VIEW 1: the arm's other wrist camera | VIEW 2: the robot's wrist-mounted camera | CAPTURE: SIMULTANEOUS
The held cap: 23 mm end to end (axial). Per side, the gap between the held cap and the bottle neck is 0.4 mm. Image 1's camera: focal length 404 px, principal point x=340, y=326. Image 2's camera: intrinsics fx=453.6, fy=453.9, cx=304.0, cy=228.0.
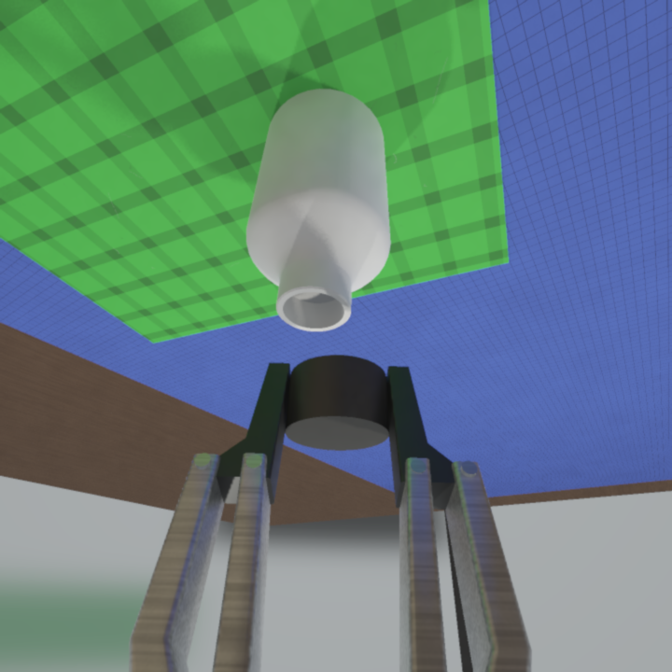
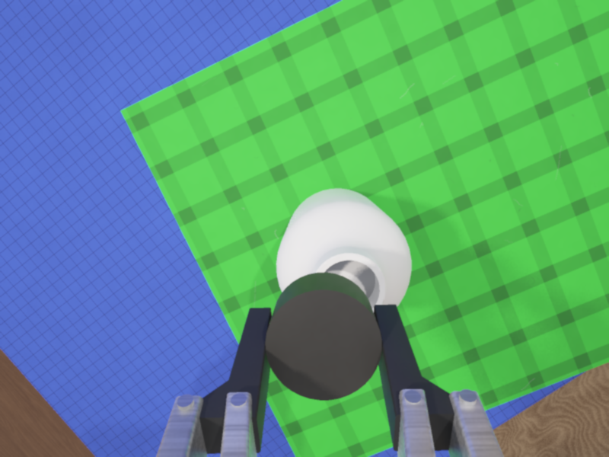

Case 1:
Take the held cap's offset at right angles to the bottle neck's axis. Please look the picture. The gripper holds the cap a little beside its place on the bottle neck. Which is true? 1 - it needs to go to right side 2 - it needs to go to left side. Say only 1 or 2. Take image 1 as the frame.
2
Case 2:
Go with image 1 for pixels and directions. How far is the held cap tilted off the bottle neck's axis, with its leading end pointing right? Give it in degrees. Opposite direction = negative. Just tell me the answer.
-0.3
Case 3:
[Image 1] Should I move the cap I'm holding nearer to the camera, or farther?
I should move it farther.
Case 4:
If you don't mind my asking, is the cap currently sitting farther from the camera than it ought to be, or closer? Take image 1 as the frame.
closer
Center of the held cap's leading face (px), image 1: x=338, y=377
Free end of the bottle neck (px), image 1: x=313, y=311
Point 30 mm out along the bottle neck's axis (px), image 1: x=309, y=370
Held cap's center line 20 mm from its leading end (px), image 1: x=337, y=426
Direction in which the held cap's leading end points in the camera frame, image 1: [0.02, -0.83, 0.55]
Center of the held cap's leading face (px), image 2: x=322, y=321
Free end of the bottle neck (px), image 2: x=348, y=290
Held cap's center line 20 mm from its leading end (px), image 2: x=323, y=342
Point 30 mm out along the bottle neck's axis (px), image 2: x=354, y=313
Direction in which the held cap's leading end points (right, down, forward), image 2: [0.03, -0.15, 0.99]
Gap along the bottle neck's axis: 34 mm
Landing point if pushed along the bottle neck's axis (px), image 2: x=322, y=294
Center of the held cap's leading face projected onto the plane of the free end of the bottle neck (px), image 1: x=340, y=310
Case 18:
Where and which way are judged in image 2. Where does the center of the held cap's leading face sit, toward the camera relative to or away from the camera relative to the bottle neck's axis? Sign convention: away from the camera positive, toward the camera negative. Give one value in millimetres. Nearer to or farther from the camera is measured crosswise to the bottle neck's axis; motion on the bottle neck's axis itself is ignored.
0
